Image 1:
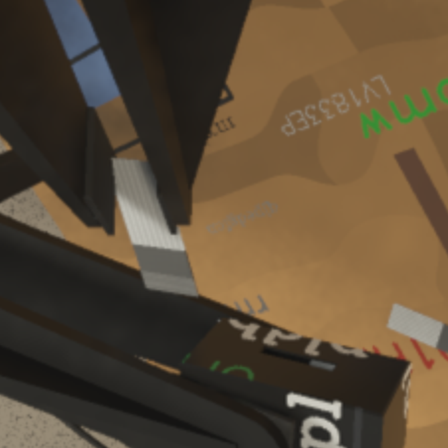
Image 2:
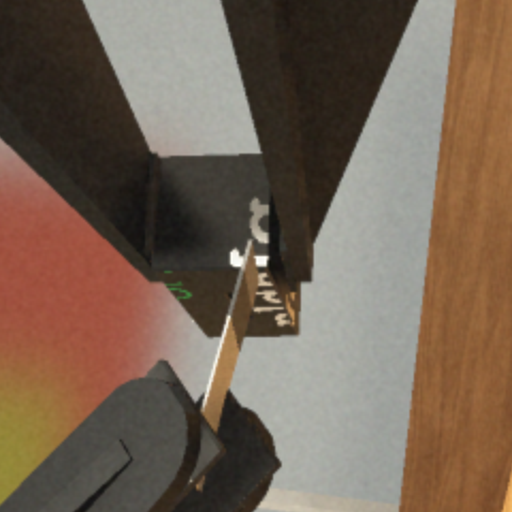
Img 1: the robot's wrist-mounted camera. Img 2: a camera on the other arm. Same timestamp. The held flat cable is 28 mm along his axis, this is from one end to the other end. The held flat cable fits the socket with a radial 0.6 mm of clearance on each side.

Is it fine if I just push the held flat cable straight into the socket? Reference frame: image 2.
Not yet. Swing the held flat cable's tail end 12° right and 6° away from the camera, pivoting on its leading end. Twist it 5° counterclockwise, as seen from its tail end. Shift the held flat cable 2 mm left and 28 mm away from the camera. Then guide it straight in.
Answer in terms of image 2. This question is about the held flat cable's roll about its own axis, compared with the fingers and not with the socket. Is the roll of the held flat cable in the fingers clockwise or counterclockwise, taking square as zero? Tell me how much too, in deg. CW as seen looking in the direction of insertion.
29° clockwise
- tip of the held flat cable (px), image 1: (172, 291)
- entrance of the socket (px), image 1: (297, 357)
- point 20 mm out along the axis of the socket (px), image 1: (299, 250)
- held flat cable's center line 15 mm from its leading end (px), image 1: (151, 223)
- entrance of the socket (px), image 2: (239, 307)
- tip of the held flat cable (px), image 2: (254, 261)
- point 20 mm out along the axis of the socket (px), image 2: (233, 438)
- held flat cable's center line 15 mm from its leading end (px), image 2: (223, 372)
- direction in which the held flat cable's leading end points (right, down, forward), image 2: [0.20, -0.87, 0.45]
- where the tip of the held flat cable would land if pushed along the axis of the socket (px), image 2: (255, 241)
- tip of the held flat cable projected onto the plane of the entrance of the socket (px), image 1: (173, 304)
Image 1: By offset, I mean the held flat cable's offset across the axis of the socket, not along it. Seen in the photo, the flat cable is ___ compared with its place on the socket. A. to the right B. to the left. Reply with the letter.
B
